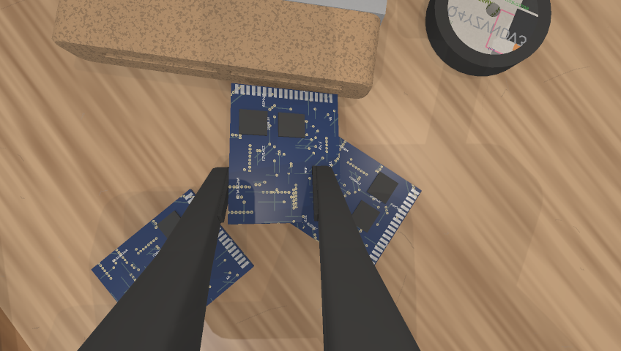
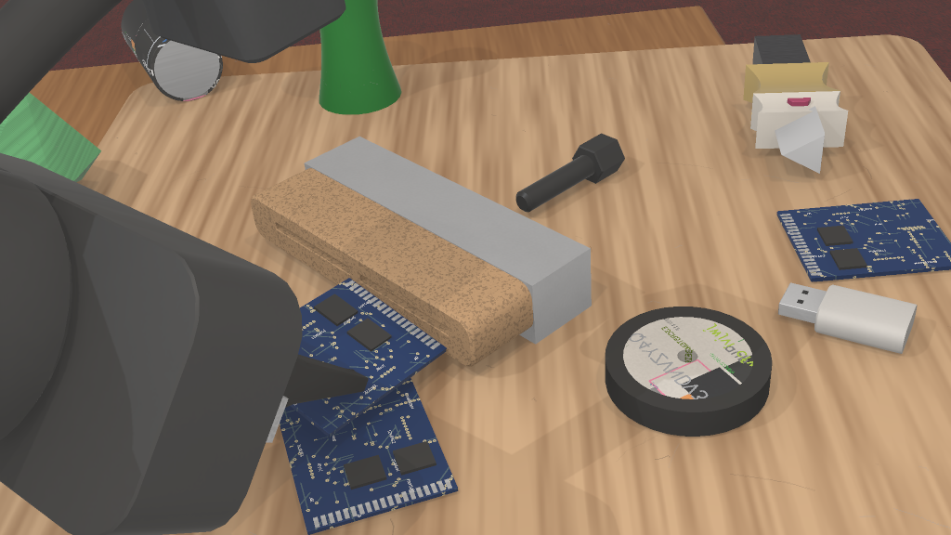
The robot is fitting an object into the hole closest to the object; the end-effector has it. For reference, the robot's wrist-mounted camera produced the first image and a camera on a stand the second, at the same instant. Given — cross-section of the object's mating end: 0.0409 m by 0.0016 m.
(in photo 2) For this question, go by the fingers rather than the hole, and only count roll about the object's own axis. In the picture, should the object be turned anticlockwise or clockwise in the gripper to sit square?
anticlockwise
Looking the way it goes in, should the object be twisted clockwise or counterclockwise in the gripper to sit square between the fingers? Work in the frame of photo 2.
It should be twisted counterclockwise in the gripper.
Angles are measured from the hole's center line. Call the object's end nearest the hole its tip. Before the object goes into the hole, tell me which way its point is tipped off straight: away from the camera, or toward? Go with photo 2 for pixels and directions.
Away
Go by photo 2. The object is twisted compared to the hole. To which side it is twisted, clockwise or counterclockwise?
Clockwise
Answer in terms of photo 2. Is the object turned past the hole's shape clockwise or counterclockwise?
clockwise
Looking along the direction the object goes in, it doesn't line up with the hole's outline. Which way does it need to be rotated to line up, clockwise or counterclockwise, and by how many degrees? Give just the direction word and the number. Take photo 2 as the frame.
counterclockwise 15
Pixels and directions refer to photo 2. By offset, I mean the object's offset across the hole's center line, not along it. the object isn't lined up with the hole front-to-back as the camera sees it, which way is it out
back, away from the camera
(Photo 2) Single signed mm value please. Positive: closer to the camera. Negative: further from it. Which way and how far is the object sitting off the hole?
-1.2
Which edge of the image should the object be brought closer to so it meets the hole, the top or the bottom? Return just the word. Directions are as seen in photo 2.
top
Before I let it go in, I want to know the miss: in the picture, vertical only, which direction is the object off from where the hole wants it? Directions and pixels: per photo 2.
Down
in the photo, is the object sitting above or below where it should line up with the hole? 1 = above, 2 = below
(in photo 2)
2
